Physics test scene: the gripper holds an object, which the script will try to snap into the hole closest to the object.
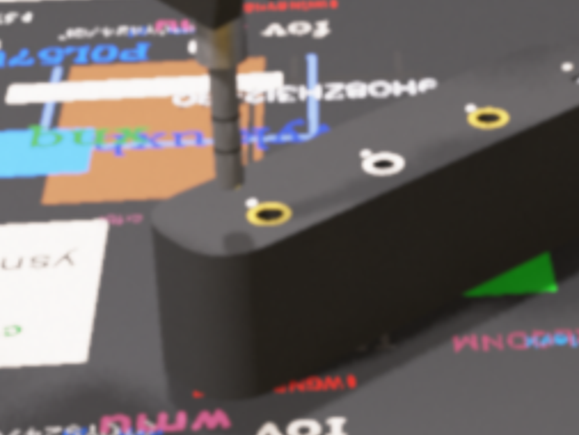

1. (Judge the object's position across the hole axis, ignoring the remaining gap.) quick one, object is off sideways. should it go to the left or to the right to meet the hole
to the right
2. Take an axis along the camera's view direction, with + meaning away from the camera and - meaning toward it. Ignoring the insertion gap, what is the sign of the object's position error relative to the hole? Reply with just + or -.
-
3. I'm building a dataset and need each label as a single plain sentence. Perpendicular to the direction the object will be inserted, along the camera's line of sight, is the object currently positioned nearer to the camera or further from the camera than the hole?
It is positioned nearer to the camera.
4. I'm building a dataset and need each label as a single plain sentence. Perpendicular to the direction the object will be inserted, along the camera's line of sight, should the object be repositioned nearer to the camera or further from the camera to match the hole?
It should be repositioned further from the camera.
